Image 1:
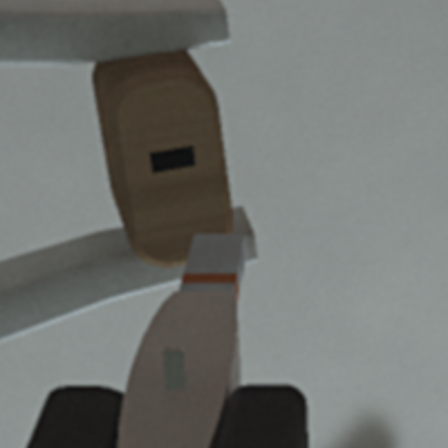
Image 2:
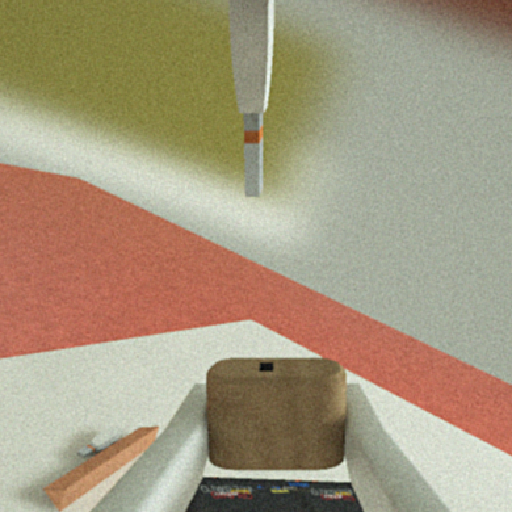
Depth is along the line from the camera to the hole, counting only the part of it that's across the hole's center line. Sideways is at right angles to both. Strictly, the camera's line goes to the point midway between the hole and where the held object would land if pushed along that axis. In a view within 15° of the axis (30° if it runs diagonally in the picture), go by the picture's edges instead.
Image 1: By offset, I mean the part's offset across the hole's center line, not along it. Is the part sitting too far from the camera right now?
No
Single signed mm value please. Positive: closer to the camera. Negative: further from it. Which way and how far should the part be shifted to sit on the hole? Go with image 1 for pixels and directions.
-1.6
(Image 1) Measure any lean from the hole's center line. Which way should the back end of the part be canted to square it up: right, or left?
It should be canted right.
